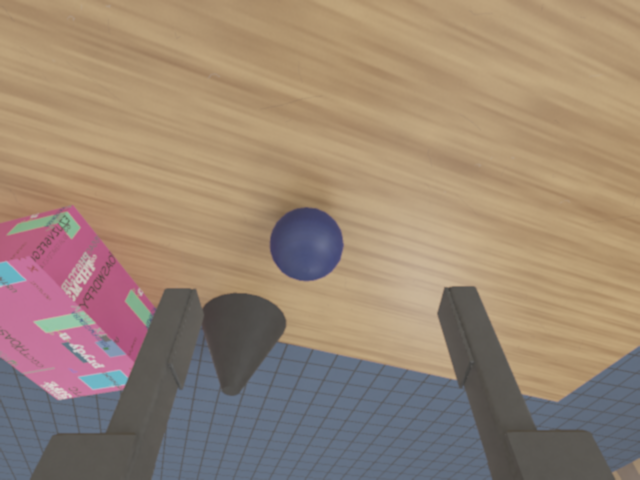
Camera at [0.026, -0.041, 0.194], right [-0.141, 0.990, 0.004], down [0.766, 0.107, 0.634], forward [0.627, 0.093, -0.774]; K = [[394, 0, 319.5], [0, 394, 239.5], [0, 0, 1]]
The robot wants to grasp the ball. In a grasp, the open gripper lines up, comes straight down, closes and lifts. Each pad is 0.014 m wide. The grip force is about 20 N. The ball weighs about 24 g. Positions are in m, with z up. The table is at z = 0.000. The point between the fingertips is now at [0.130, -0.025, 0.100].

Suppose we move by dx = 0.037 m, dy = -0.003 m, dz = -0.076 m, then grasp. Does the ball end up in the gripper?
Yes.

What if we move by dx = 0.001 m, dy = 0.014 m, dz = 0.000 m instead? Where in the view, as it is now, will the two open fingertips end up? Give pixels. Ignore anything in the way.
[239, 306] and [476, 305]

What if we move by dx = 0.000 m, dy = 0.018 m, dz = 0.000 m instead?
[250, 306] and [487, 304]
